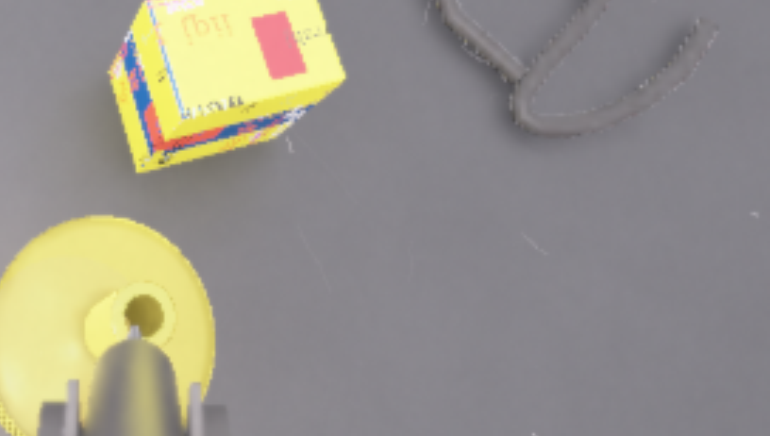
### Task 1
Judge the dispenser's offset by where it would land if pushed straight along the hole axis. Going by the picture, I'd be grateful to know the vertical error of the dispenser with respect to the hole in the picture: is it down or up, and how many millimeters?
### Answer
Down, 2.1 mm

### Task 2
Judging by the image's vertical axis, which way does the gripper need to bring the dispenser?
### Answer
Up

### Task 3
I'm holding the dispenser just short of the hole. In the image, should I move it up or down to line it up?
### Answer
up

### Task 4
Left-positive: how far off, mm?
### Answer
1.8 mm

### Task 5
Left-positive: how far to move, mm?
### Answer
-1.8 mm

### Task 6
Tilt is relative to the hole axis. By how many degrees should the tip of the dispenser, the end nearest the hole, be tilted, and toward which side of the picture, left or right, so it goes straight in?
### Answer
10° to the left

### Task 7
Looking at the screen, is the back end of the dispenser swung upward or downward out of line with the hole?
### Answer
downward
